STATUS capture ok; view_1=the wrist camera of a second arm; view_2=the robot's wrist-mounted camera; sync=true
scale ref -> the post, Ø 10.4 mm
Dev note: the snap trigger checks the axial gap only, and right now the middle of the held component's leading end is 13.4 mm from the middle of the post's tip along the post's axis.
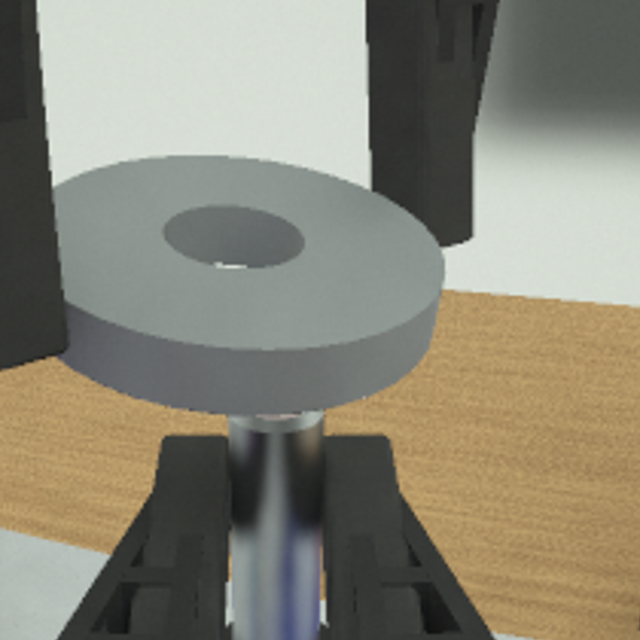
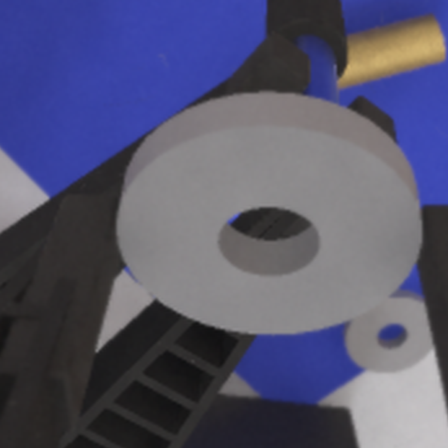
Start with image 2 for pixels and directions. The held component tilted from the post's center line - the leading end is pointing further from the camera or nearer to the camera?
nearer
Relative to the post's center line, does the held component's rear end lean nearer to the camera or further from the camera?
further
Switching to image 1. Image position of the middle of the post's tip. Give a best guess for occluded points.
[276, 401]
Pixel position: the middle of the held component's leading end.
[228, 296]
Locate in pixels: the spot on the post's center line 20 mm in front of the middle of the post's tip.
[276, 220]
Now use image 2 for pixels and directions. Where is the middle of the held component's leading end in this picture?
[270, 207]
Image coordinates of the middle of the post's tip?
[311, 156]
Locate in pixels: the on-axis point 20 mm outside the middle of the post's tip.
[314, 236]
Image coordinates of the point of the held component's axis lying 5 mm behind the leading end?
[269, 233]
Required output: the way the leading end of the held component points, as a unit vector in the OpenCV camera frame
[0.03, -0.64, 0.77]
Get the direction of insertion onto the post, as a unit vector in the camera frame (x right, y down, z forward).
[0.02, -0.49, 0.87]
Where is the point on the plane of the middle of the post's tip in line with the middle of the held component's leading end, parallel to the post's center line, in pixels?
[271, 155]
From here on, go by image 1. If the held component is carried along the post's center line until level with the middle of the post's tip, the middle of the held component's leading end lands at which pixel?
[230, 417]
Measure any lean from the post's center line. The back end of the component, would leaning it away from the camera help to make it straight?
Yes
